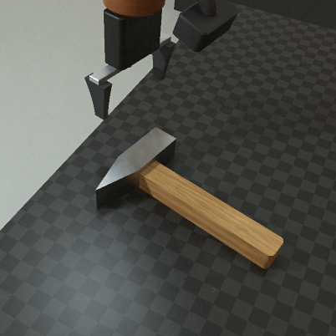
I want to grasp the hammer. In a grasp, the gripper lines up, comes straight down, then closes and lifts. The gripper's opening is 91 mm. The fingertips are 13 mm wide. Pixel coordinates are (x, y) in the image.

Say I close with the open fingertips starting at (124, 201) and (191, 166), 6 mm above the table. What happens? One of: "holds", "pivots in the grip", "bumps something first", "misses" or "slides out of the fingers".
pivots in the grip
